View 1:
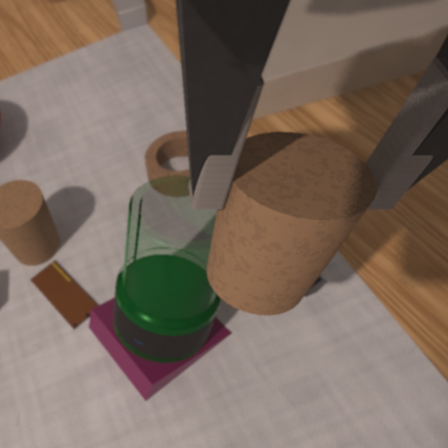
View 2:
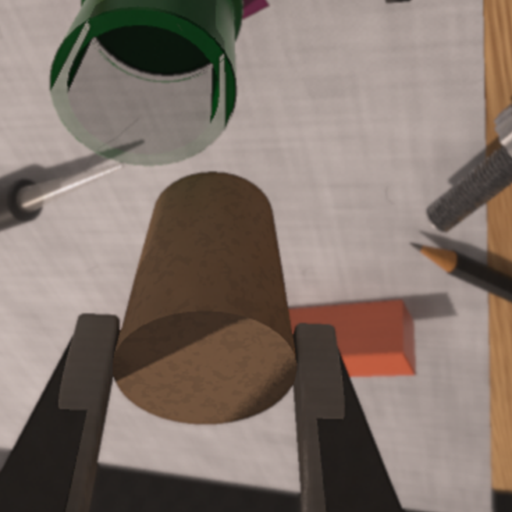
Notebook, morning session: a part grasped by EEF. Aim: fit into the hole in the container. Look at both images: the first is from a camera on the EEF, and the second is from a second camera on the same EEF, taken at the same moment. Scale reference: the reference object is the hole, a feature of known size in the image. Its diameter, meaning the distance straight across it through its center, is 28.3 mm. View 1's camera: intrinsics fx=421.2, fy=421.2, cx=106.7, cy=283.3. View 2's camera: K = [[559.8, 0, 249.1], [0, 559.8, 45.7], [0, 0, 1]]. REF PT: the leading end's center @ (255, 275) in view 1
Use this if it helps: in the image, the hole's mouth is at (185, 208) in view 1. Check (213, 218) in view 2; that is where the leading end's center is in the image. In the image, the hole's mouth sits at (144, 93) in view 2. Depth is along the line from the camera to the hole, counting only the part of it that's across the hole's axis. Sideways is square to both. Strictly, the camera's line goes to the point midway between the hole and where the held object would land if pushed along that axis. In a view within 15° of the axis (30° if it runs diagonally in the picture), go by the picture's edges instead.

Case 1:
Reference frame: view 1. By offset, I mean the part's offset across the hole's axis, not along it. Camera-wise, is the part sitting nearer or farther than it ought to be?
nearer
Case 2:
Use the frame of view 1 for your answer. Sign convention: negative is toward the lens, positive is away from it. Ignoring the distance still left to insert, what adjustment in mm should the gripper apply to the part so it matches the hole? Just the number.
21.3
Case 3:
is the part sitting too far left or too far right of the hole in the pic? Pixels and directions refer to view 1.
too far right
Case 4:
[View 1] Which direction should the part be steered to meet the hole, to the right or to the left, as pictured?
It should be steered to the left.
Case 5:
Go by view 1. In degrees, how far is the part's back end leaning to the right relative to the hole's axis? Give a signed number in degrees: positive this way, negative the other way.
-1
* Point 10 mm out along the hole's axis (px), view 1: (190, 182)
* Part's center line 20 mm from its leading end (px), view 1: (279, 218)
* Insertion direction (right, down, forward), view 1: [-0.03, 0.64, 0.77]
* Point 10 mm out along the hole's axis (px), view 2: (137, 124)
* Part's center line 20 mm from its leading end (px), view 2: (208, 301)
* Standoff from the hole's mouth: 1.8 mm
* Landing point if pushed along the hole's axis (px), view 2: (213, 212)
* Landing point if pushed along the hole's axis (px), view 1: (253, 280)
